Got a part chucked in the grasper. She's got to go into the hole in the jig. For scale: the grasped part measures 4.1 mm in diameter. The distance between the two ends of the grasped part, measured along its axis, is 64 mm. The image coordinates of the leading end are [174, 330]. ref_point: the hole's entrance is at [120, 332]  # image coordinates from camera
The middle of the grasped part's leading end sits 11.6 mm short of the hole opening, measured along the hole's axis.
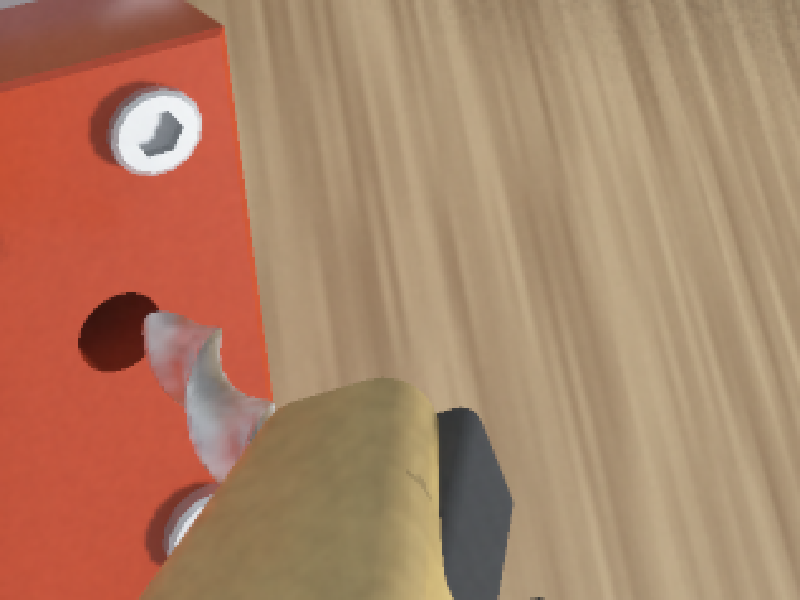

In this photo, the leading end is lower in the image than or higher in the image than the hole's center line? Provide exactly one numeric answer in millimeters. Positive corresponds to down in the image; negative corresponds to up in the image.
-4.2

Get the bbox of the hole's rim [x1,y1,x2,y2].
[78, 292, 161, 371]

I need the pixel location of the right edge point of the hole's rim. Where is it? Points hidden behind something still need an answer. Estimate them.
[161, 321]

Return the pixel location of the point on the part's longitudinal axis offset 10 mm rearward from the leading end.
[218, 400]

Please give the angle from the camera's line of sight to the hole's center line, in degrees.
25°

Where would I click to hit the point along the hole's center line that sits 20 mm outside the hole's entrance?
[199, 468]

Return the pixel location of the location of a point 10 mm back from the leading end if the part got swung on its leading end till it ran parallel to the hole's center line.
[220, 399]

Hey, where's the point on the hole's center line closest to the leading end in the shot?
[162, 404]
